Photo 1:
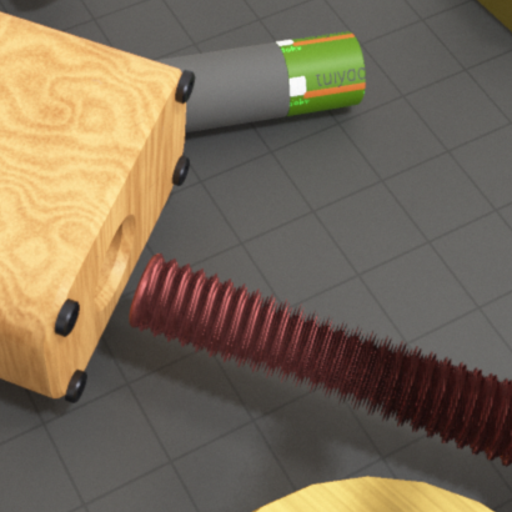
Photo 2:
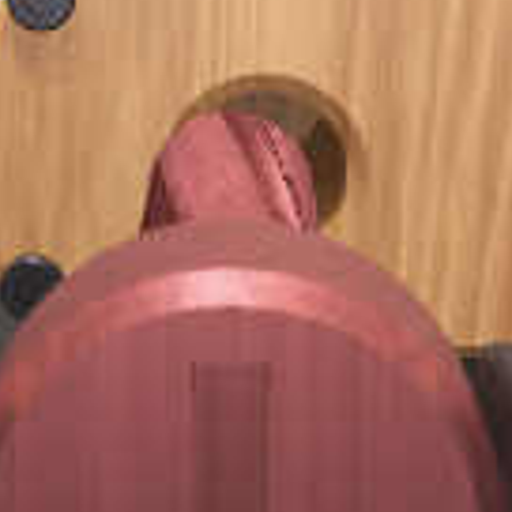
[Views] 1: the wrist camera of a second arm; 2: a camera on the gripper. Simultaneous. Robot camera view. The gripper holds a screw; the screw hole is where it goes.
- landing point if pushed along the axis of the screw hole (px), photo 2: (229, 177)
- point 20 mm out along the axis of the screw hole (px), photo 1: (209, 296)
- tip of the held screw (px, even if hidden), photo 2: (229, 190)
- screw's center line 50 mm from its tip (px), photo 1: (387, 378)

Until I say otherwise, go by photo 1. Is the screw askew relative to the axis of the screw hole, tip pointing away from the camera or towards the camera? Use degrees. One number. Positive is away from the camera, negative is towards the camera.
-1

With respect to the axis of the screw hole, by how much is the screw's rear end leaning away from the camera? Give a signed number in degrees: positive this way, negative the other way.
1

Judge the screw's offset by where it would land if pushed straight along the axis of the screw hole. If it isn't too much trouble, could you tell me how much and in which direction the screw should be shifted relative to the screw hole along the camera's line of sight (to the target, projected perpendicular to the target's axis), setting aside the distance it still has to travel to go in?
1.5 mm away from the camera

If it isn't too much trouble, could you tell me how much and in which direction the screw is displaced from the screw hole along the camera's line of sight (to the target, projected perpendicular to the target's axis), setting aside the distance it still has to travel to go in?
1.5 mm toward the camera
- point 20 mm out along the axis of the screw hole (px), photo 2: (268, 215)
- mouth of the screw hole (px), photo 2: (264, 177)

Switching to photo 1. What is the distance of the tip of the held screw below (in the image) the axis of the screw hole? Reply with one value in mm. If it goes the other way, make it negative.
3.1

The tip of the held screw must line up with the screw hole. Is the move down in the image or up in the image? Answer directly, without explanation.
up
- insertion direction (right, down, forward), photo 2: [0.00, -0.26, 0.96]
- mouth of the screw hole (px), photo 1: (115, 262)
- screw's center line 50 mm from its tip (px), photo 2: (230, 315)

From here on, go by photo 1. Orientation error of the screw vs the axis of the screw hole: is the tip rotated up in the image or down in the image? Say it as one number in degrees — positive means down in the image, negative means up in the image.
0
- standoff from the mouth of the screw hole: 7.4 mm
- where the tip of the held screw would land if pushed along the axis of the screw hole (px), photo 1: (108, 277)
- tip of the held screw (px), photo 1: (143, 289)
